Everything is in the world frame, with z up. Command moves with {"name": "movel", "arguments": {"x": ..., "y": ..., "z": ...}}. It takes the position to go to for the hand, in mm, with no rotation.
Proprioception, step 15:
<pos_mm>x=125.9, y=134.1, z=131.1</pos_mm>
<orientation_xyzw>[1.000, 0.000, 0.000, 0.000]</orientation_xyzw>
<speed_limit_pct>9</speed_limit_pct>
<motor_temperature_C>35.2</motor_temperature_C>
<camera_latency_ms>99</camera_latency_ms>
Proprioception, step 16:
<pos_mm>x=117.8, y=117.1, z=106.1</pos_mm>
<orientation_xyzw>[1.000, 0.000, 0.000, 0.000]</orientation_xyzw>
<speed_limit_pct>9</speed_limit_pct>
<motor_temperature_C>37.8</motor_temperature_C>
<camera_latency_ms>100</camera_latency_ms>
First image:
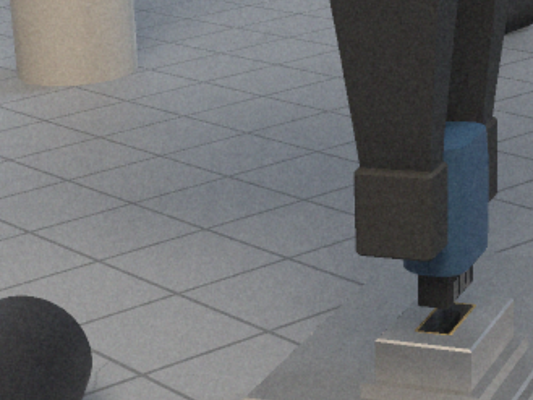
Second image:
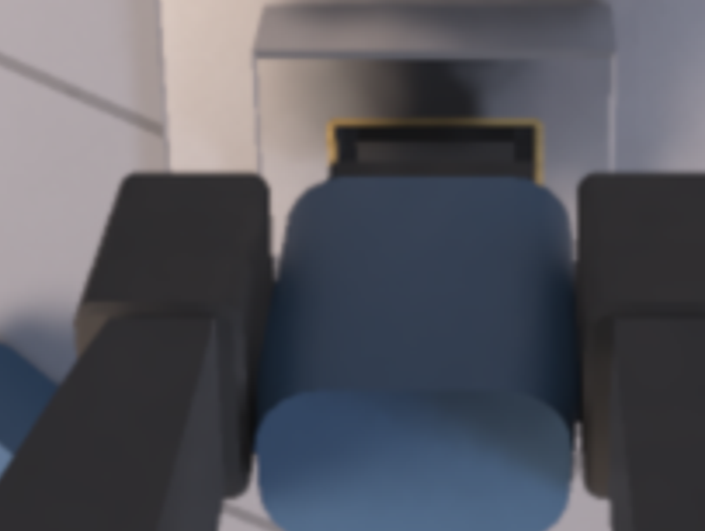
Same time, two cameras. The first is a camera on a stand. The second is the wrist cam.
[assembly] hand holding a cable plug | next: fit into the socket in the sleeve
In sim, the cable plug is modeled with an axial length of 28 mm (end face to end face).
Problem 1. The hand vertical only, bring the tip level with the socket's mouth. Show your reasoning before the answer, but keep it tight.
Now at x=117.8, y=117.1, z=106.1
Move by x=0.0, y=0.0, z=-4.4
x: 117.8 + 0.0 = 117.8
y: 117.1 + 0.0 = 117.1
z: 106.1 - 4.4 = 101.7
So: {"name": "movel", "arguments": {"x": 117.8, "y": 117.1, "z": 101.7}}
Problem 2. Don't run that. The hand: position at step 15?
x=125.9, y=134.1, z=131.1
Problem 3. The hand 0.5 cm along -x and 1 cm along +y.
{"name": "movel", "arguments": {"x": 112.8, "y": 127.1, "z": 106.1}}
